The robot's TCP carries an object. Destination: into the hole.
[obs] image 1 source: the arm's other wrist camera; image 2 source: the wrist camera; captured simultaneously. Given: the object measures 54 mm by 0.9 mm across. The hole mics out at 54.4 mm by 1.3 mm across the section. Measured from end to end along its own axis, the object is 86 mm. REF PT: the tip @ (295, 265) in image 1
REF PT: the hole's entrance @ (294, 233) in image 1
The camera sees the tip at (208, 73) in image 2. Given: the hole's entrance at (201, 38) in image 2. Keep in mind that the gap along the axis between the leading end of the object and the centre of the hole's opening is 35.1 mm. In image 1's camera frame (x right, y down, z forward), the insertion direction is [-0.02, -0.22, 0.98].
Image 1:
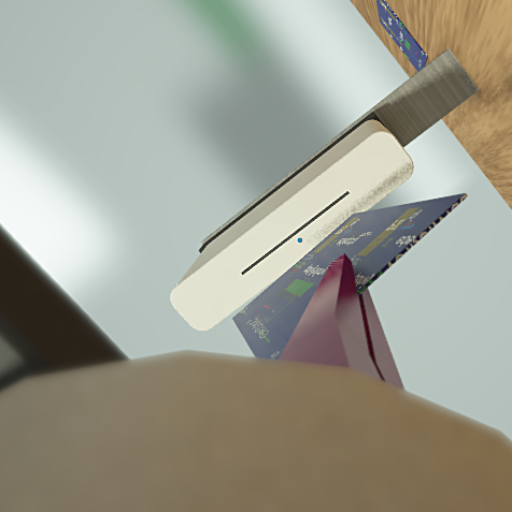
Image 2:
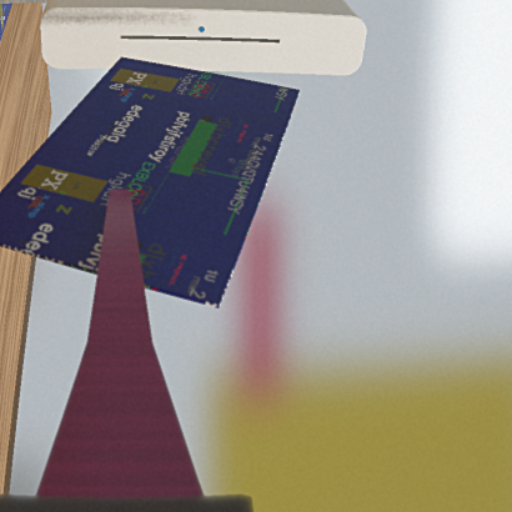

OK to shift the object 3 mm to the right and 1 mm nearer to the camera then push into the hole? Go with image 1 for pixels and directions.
Not yet. That move goes the wrong way. Swing the object's rear end 9.9 degrees to the left and 18.8 degrees further from the camera, pivoting on its tip. Move the object 3 mm to the left and 1 mm nearer to the camera. Then push it straight in.
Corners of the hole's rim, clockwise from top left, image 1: (242, 271), (345, 192), (347, 195), (244, 273)
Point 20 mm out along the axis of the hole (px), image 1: (290, 247)
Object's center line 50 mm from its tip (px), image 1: (329, 271)
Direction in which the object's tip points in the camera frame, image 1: [-0.26, 0.06, 0.96]
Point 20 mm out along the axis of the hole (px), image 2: (206, 62)
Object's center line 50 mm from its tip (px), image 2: (148, 167)
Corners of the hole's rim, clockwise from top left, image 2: (123, 35), (277, 39), (276, 42), (123, 38)
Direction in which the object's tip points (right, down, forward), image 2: [0.38, -0.55, 0.75]
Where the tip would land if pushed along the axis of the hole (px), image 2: (198, 30)
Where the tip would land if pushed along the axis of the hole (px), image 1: (301, 237)
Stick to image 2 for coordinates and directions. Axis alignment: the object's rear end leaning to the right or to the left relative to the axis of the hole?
Left
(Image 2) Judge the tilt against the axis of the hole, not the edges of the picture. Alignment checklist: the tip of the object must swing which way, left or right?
left
